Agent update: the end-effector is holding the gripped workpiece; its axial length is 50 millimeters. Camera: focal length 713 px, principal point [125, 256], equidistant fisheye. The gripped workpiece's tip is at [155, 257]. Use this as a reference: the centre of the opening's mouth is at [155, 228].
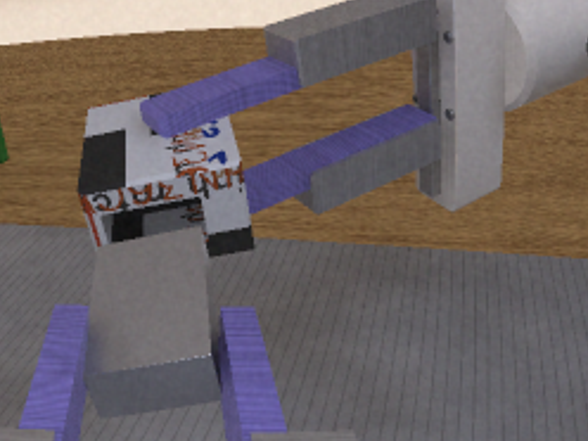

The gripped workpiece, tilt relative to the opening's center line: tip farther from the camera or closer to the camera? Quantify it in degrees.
1° closer
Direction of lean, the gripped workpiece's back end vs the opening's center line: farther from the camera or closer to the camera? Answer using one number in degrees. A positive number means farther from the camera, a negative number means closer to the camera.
1
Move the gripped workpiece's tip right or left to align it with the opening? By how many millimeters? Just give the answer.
0.5 mm right
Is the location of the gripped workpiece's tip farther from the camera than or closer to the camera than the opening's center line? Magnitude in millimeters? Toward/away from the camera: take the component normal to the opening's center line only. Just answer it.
5.9 mm closer
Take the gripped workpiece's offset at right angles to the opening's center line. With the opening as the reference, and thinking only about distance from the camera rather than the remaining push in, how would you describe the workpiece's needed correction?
Further from the camera
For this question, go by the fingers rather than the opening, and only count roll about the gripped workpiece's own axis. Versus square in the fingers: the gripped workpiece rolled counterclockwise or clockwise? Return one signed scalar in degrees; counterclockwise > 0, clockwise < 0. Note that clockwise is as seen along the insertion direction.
14
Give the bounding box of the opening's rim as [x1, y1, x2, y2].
[99, 196, 209, 259]
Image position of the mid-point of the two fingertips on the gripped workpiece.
[154, 335]
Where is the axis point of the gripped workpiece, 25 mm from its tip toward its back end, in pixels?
[154, 316]
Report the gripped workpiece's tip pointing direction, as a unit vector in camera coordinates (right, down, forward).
[0.04, -0.59, 0.81]
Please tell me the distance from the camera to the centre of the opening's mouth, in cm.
22.1 cm
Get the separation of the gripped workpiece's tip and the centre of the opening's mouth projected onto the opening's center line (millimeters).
23.7
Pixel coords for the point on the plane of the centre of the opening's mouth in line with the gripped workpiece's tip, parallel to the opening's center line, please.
[153, 212]
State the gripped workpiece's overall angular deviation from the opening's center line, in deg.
2
